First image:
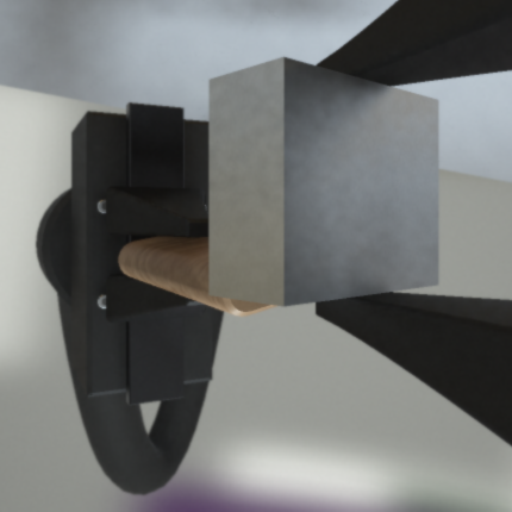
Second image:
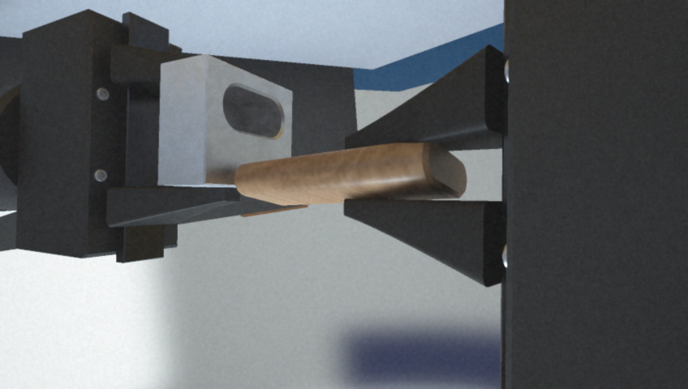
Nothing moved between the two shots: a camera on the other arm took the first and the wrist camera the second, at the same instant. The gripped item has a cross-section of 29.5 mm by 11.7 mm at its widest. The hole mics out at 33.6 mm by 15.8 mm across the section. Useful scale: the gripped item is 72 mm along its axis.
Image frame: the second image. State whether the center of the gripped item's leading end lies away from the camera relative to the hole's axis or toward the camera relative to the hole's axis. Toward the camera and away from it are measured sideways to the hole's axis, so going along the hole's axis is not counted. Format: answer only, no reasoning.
toward
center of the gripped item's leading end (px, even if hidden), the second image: [263, 185]
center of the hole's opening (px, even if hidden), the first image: [293, 161]
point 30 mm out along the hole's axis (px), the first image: [215, 170]
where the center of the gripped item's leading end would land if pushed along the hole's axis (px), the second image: [256, 185]
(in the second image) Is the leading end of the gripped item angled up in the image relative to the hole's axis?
no
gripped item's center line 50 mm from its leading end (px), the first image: [189, 259]
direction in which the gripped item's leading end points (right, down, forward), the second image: [-0.81, 0.05, 0.59]
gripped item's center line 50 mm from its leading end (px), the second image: [378, 175]
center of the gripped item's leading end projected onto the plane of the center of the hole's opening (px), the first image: [292, 282]
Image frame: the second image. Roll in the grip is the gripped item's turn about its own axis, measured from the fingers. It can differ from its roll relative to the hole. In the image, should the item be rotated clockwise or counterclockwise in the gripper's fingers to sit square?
counterclockwise
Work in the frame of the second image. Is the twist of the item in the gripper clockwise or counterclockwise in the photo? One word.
clockwise
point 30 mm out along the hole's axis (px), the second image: [325, 105]
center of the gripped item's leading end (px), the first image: [281, 281]
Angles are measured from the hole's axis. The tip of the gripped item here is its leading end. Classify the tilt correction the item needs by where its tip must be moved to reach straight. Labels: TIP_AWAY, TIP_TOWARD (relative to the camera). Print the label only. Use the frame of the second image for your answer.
TIP_TOWARD
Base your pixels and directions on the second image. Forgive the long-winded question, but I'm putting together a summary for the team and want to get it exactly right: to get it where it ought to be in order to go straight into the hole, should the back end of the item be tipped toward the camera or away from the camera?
Away
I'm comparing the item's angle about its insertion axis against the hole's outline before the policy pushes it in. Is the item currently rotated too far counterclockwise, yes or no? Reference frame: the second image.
No.
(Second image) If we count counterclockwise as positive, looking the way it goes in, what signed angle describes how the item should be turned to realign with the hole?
10.9°
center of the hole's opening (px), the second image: [257, 113]
